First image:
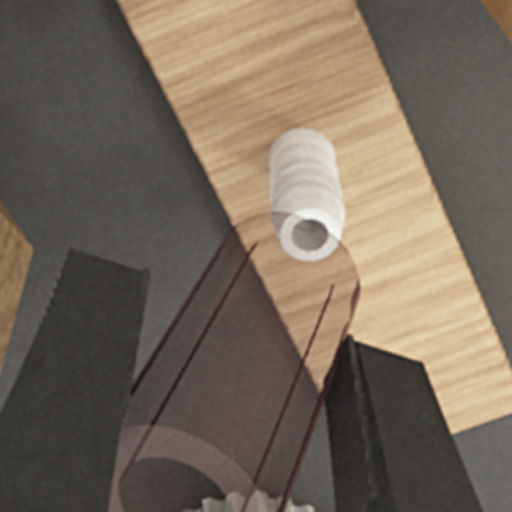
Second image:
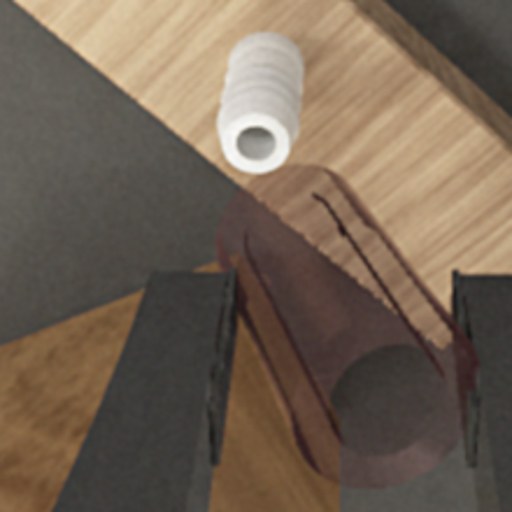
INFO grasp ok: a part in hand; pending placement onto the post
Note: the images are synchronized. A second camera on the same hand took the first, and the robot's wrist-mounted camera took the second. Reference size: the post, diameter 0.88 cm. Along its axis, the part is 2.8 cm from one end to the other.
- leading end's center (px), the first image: x=288, y=275
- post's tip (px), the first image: x=310, y=235
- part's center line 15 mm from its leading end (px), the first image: x=237, y=381
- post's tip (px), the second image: x=255, y=143
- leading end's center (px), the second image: x=291, y=235
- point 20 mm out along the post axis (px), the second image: x=239, y=259
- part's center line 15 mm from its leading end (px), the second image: x=337, y=313
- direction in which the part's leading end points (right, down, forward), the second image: [-0.30, -0.25, 0.92]
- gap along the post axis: 12.7 mm
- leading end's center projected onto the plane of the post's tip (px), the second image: x=296, y=164
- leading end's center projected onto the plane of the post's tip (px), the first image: x=284, y=205
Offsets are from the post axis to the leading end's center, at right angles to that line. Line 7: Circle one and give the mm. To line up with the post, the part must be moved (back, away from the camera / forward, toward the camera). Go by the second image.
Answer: Forward, toward the camera, 2.0 mm
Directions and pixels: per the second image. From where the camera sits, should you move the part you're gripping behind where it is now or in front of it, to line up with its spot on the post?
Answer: In front
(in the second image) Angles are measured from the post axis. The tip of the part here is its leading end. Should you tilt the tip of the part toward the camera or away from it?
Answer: toward
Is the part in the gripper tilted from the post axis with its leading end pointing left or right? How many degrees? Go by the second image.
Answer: left, 16°
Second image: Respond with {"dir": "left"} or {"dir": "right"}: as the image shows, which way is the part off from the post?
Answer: {"dir": "right"}
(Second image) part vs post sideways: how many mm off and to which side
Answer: 4.4 mm, right
